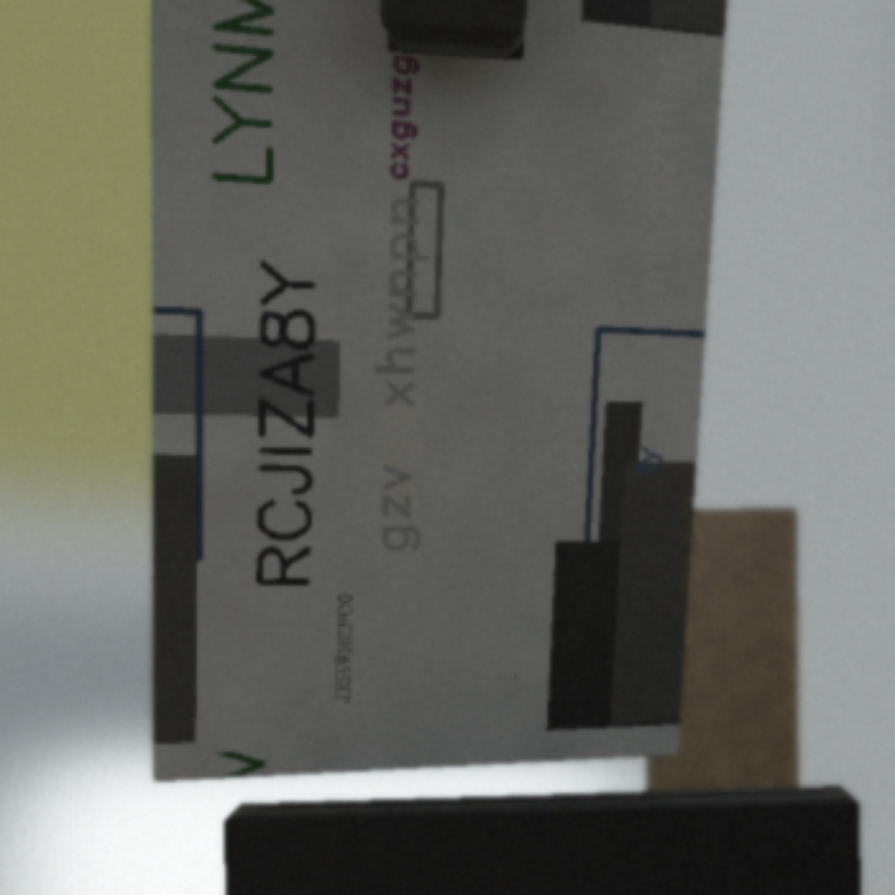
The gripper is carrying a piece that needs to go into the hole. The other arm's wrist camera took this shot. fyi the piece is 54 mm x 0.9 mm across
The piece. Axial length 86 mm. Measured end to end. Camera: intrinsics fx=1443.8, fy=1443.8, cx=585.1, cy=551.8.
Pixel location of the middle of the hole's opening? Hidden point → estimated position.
[543, 799]
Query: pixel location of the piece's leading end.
[429, 767]
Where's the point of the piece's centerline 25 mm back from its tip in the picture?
[437, 525]
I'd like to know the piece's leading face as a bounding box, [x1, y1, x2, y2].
[167, 754, 665, 783]
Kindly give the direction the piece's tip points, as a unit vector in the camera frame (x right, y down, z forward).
[-0.05, 0.98, 0.18]
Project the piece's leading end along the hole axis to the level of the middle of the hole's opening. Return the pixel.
[429, 789]
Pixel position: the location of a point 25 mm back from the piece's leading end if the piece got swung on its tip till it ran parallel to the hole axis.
[423, 522]
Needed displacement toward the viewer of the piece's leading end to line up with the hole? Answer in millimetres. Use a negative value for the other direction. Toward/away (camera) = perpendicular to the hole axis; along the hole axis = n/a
7.8
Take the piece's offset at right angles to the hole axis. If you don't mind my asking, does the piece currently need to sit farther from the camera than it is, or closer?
closer
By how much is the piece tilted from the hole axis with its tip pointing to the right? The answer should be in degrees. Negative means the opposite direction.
-4
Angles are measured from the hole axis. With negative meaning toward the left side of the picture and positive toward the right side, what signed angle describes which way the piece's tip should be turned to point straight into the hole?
+4°
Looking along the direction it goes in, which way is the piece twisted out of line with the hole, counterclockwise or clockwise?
It's twisted 16° counterclockwise out of line.
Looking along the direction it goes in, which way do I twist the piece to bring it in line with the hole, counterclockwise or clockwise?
Twist it 16° clockwise.
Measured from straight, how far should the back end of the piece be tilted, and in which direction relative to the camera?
9°, away from the camera
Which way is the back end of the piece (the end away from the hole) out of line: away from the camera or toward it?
Toward it
